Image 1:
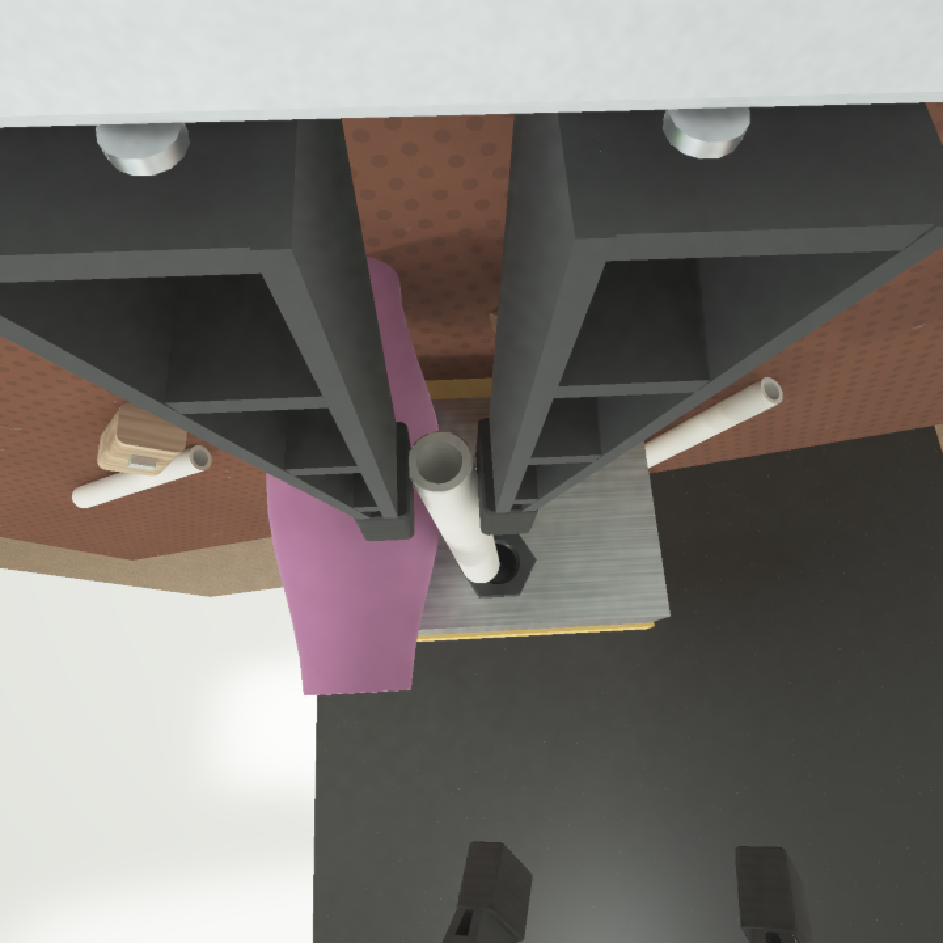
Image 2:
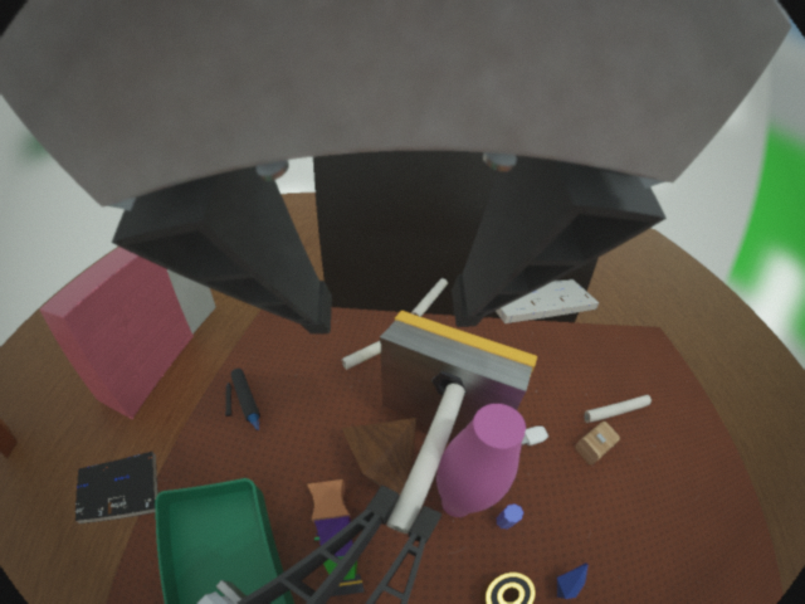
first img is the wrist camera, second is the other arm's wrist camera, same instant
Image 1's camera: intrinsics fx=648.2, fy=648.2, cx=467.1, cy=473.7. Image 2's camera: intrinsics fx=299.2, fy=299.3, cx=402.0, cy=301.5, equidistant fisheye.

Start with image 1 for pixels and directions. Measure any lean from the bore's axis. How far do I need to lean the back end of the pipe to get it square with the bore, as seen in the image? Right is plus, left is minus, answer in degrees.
6°

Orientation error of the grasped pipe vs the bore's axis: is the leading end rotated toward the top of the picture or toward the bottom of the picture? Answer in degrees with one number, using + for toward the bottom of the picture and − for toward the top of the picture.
0

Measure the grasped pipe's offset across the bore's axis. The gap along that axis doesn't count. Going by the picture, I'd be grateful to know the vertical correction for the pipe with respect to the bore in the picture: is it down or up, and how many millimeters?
Up, 1.1 mm

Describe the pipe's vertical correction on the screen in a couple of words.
Move it up
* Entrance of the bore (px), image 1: x=497, y=561
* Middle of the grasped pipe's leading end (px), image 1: x=480, y=564
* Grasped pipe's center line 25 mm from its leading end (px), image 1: x=474, y=549
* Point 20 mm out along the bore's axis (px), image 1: x=501, y=550
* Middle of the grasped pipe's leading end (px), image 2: x=455, y=390
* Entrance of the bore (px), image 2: x=448, y=387
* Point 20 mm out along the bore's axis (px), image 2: x=437, y=406
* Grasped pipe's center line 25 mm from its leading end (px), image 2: x=445, y=416
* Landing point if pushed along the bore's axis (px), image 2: x=456, y=389
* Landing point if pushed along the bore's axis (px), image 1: x=480, y=564
